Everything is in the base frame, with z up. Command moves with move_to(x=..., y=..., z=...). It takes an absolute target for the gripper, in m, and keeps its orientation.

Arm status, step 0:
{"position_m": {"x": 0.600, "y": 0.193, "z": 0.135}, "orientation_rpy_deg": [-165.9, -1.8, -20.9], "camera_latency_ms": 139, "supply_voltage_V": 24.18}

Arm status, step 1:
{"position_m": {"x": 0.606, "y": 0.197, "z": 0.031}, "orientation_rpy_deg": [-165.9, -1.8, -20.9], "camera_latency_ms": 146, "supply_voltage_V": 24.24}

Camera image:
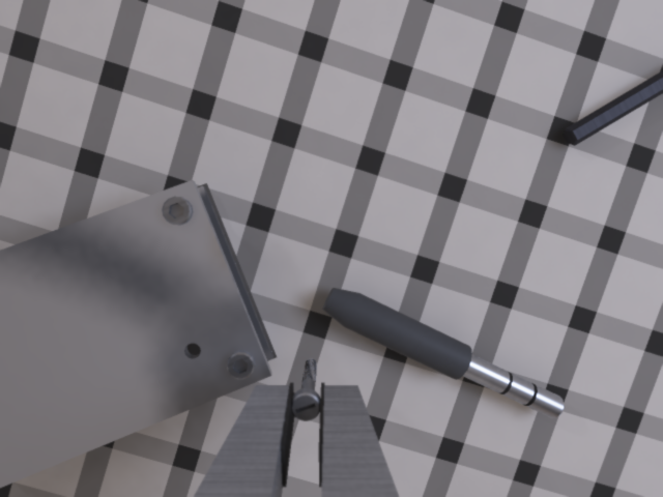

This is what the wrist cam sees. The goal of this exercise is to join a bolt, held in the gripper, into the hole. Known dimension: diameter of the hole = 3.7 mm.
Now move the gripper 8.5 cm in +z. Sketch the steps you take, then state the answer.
Now at {"x": 0.606, "y": 0.197, "z": 0.031}
Move by {"x": 0.000, "y": 0.000, "z": 0.085}
x: 0.606 + 0.000 = 0.606
y: 0.197 + 0.000 = 0.197
z: 0.031 + 0.085 = 0.116
So: move_to(x=0.606, y=0.197, z=0.116)
